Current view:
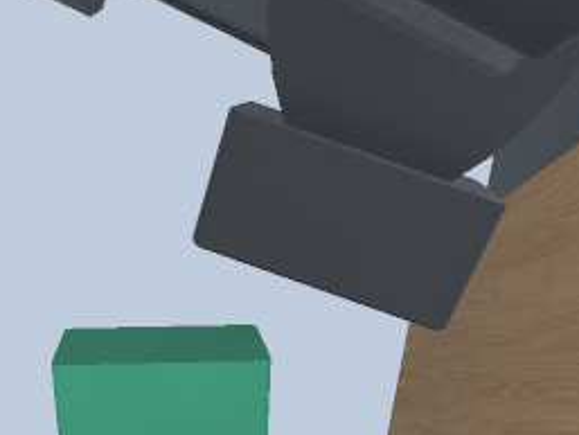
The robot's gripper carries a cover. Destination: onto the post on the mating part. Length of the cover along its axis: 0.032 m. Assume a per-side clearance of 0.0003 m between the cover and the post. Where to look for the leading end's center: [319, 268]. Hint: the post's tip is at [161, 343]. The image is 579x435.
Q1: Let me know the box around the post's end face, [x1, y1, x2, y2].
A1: [50, 324, 272, 365]

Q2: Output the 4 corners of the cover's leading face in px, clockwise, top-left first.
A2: [217, 212], [427, 287], [445, 335], [188, 244]

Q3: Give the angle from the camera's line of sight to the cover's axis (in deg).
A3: 78 degrees

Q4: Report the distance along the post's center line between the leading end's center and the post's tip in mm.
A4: 3.2 mm

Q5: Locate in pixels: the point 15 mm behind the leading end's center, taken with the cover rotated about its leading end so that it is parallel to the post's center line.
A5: [336, 45]

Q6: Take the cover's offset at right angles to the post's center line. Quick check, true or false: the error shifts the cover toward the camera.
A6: False

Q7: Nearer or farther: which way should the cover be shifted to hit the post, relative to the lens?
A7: Nearer

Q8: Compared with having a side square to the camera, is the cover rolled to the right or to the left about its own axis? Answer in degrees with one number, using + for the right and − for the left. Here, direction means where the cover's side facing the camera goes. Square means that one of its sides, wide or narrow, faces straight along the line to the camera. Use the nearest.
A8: 3

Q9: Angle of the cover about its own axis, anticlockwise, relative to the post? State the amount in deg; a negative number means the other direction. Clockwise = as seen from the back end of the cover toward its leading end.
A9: -12

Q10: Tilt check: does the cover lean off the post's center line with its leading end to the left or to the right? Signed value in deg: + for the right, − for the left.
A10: -17

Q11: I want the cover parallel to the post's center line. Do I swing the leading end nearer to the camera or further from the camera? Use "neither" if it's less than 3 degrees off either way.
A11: Nearer

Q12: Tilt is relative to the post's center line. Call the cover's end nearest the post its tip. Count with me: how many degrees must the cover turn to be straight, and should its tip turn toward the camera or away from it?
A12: 4 degrees, toward the camera.
